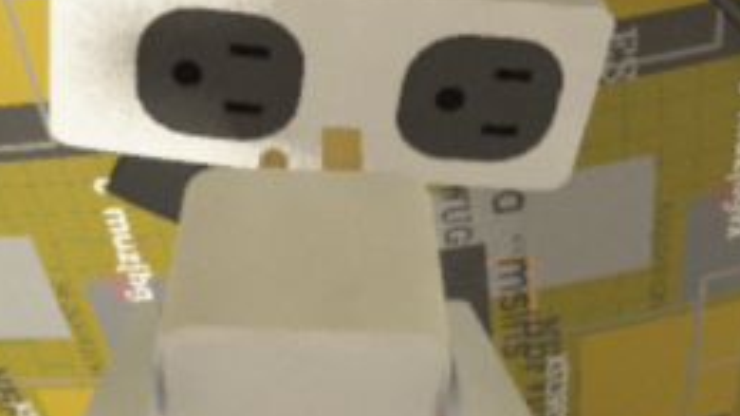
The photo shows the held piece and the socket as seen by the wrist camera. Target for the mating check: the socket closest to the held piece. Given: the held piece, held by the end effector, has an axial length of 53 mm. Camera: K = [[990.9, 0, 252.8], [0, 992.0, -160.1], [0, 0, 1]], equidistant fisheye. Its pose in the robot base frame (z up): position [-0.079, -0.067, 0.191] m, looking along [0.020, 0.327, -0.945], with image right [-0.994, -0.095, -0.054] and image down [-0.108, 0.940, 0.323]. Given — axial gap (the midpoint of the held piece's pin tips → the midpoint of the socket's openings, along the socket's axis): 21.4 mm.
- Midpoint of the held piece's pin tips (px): (308, 159)
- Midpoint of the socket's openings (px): (218, 77)
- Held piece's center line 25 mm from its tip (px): (305, 260)
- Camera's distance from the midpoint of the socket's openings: 18.5 cm
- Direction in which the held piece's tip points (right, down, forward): [0.06, -0.32, 0.94]
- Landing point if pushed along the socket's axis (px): (309, 89)
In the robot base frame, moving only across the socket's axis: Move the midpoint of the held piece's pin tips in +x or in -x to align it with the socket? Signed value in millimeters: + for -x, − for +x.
-16.9
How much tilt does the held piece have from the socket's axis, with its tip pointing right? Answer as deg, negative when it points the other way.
0.6
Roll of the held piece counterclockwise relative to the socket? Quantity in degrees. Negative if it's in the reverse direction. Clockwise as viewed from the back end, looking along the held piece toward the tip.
5.1
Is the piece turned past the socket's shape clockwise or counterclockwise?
counterclockwise
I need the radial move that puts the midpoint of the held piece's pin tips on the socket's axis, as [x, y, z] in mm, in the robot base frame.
[16.9, -0.7, 0.0]
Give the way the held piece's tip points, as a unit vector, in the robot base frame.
[-0.01, 0.00, -1.00]
